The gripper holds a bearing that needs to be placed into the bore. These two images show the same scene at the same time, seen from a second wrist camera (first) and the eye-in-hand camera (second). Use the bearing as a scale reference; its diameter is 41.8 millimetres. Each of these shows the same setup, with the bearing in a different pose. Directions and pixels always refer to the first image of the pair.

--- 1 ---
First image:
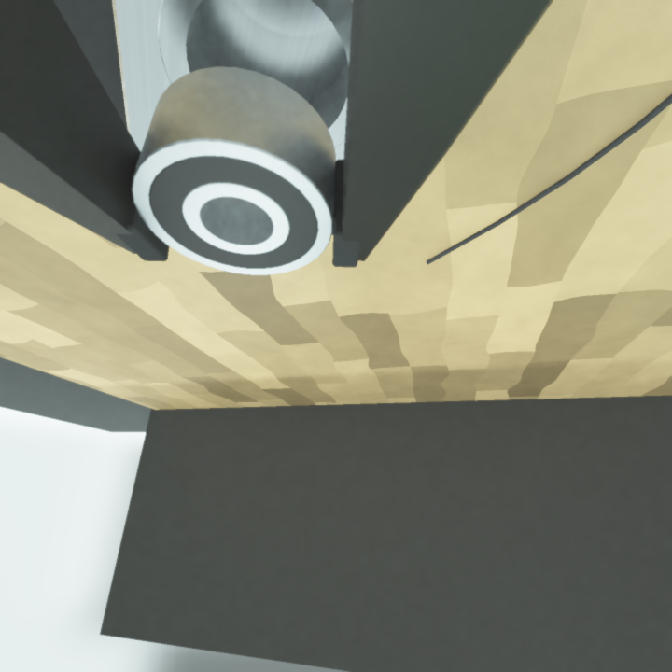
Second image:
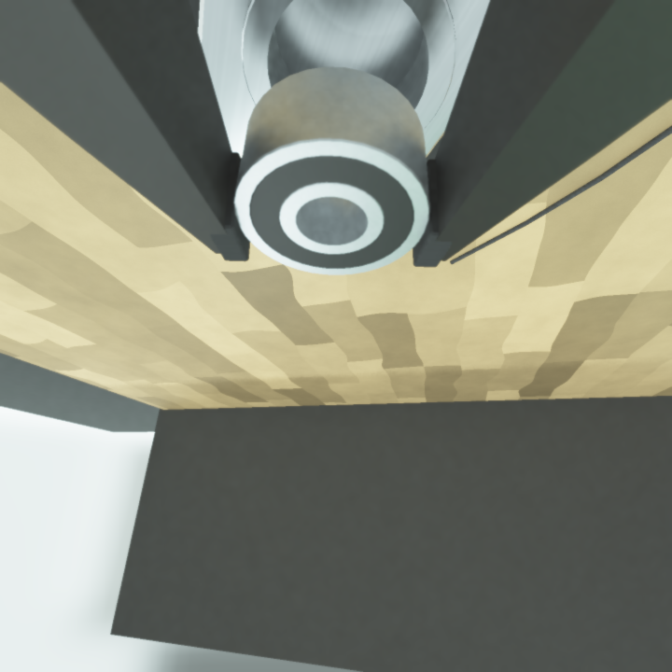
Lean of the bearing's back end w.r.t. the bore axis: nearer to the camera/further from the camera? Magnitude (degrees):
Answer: 0 deg
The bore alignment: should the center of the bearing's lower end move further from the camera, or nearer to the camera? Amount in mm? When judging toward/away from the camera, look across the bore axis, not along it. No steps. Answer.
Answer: nearer, 1.3 mm
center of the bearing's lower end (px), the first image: (248, 158)

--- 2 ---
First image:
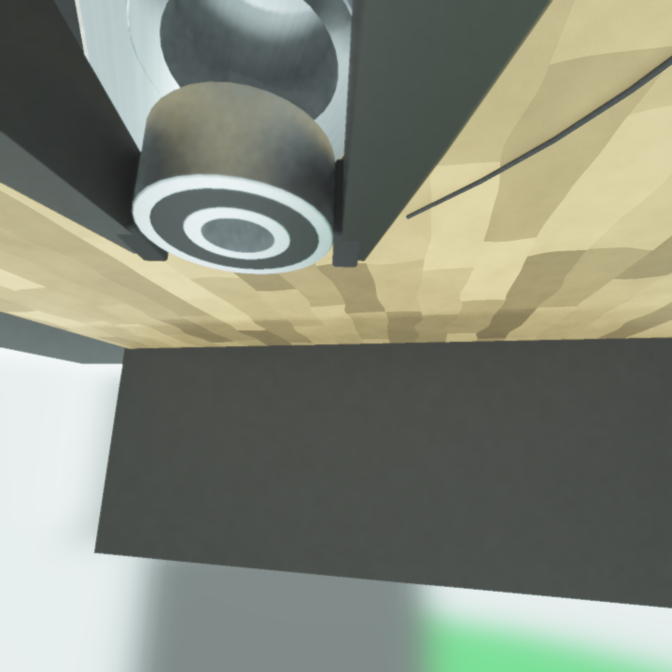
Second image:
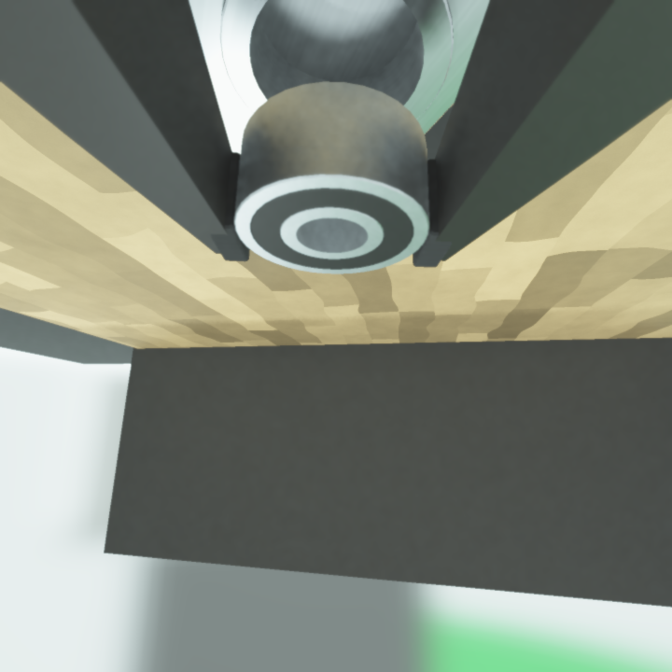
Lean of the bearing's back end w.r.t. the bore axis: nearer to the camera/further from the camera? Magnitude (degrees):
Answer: 0 deg
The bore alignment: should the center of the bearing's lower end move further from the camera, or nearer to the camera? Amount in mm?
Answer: 0.0 mm
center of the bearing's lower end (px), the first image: (245, 161)

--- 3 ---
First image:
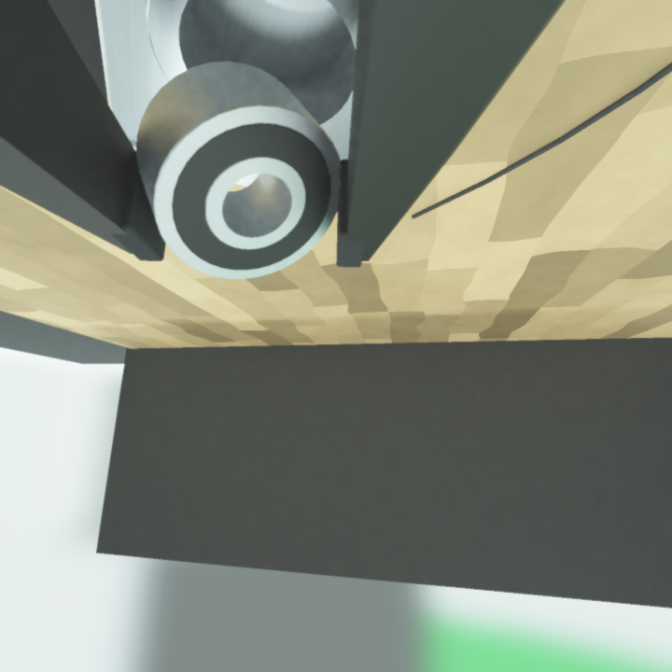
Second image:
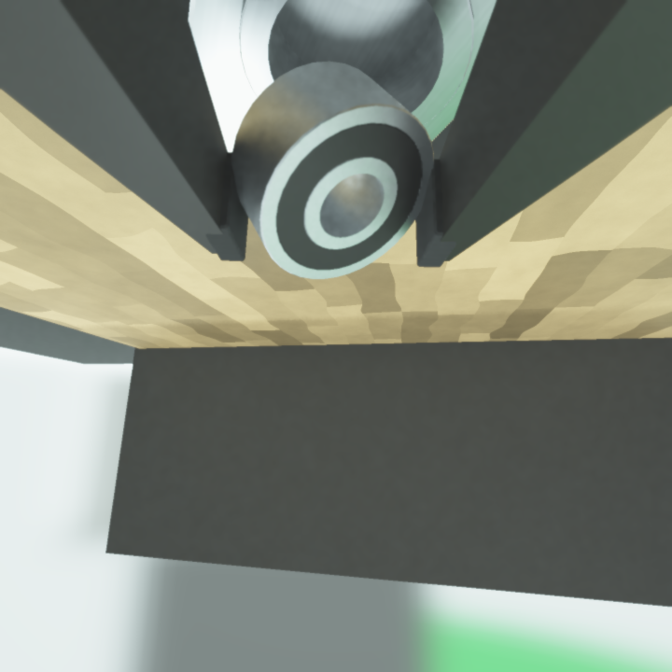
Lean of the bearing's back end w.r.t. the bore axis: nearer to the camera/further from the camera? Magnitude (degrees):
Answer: nearer, 27 deg
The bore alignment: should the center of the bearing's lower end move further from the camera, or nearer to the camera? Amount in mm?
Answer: nearer, 6.7 mm
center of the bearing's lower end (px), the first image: (231, 161)

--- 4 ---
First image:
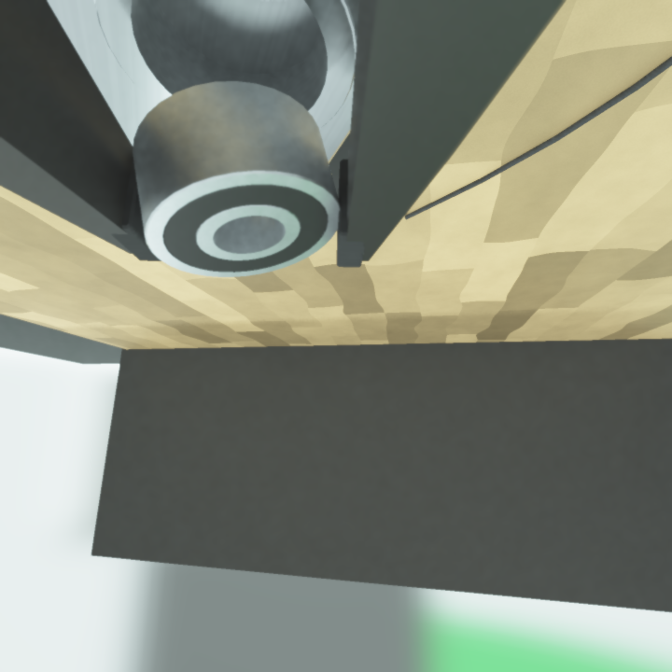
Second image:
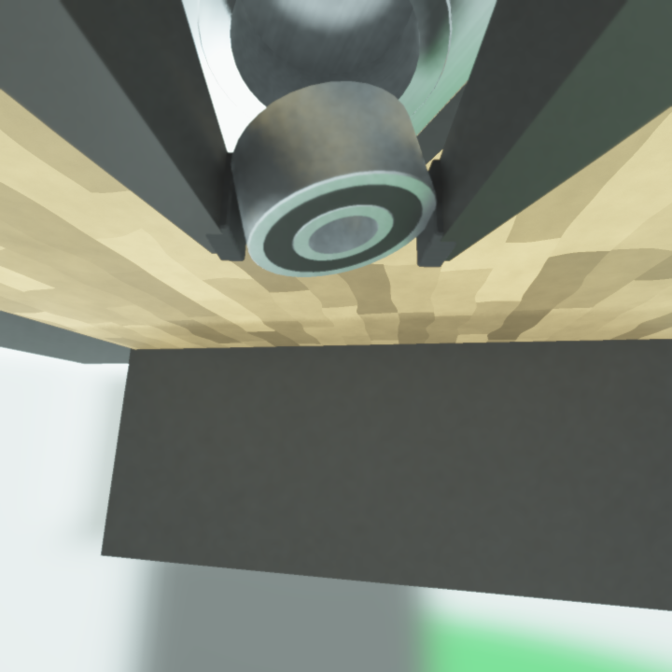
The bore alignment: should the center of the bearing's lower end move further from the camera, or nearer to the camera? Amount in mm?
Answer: nearer, 6.0 mm
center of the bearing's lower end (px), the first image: (234, 162)

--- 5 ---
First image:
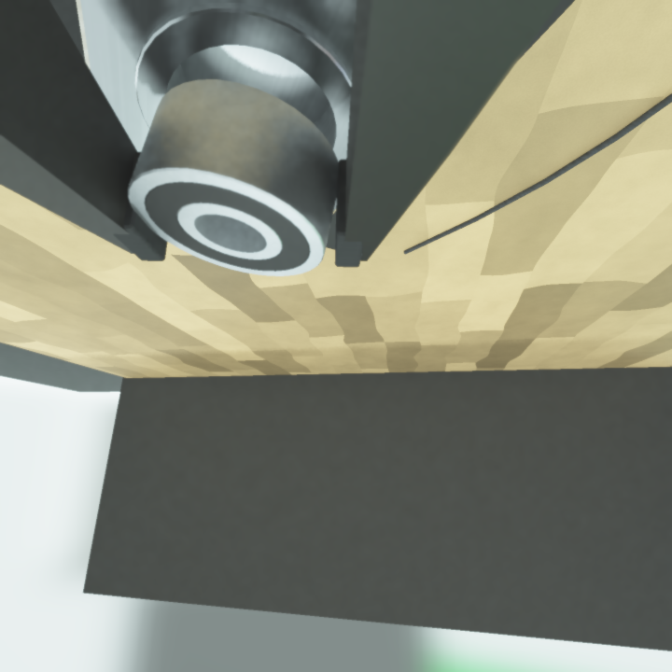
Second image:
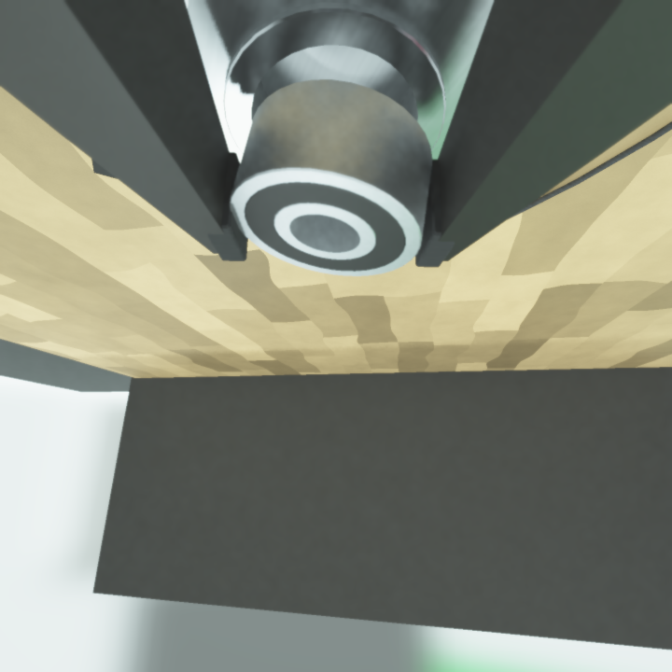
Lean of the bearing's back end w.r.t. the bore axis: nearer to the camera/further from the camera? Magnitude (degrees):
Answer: further, 5 deg
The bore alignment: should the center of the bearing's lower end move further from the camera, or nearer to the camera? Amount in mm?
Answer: further, 5.9 mm
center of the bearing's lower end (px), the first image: (251, 161)
